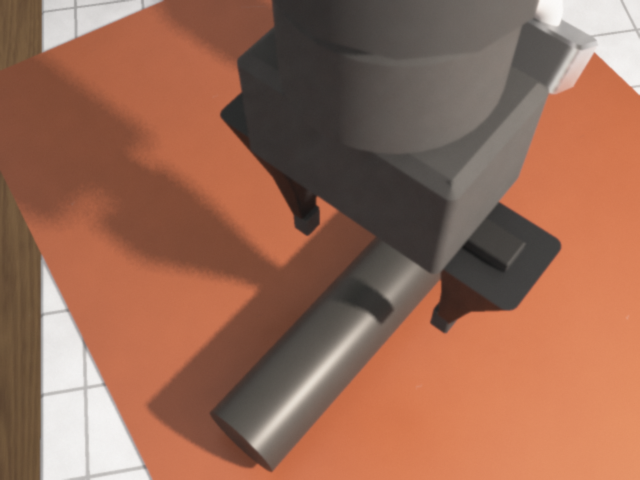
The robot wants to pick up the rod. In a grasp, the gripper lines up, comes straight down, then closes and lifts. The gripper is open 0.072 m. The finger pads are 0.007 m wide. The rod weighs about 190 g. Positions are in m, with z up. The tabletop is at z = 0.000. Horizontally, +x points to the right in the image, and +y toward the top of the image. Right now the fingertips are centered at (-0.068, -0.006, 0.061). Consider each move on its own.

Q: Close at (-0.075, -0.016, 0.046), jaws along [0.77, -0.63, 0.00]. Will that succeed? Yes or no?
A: No

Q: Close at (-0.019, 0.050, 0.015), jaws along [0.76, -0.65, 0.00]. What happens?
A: The fingers miss it, and close on air.

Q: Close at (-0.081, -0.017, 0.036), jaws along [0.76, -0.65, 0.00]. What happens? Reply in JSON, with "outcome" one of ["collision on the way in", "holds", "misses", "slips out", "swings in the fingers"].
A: {"outcome": "slips out"}

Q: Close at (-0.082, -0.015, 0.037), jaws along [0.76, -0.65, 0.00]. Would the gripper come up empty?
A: Yes

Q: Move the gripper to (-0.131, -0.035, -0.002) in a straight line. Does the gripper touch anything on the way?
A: Yes

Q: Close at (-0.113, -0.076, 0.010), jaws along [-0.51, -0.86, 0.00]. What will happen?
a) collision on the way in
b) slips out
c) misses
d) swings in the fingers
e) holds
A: a
